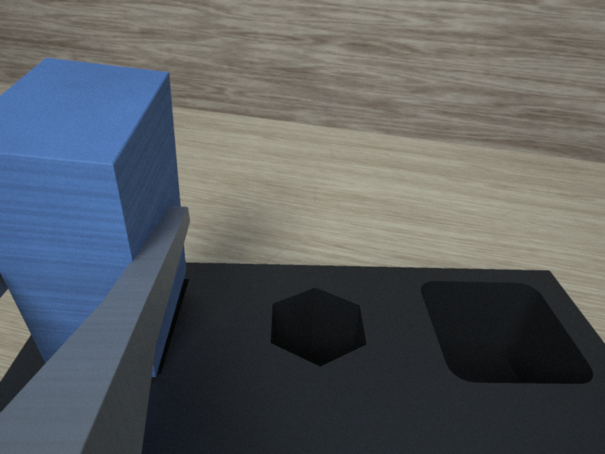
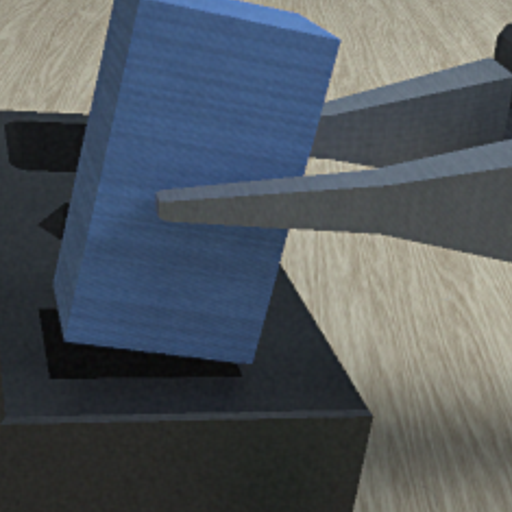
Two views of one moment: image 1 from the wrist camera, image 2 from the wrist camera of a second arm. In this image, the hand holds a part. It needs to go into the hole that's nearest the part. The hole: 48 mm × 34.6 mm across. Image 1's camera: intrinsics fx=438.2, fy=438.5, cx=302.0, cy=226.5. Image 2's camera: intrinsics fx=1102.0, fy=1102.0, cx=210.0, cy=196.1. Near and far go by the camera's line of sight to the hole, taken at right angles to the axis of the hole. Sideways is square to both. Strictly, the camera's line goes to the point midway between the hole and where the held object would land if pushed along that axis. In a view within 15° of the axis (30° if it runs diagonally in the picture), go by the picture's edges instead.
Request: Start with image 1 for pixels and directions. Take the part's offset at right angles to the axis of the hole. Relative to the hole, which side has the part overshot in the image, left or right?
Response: Left
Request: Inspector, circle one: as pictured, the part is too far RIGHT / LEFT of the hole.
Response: Left
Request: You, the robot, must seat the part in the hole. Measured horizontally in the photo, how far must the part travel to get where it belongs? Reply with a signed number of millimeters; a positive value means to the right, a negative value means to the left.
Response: +1.2 mm
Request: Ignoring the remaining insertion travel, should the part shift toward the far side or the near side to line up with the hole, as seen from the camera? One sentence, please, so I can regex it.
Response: It should shift toward the far side.
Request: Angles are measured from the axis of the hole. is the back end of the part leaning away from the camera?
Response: no
